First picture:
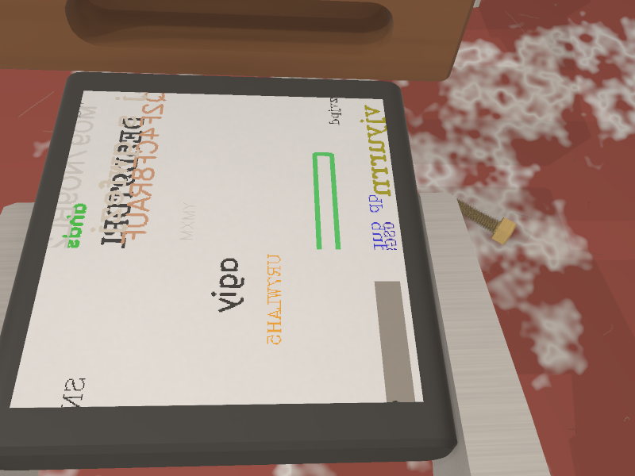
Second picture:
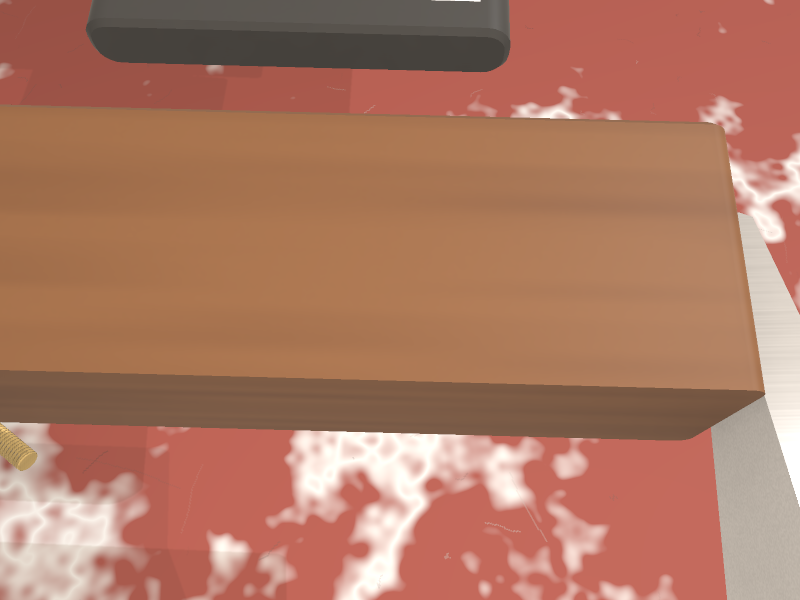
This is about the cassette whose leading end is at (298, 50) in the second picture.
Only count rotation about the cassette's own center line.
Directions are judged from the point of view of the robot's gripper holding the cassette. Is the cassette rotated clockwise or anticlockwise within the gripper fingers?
clockwise
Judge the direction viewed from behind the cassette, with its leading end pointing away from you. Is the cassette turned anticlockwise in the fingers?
no
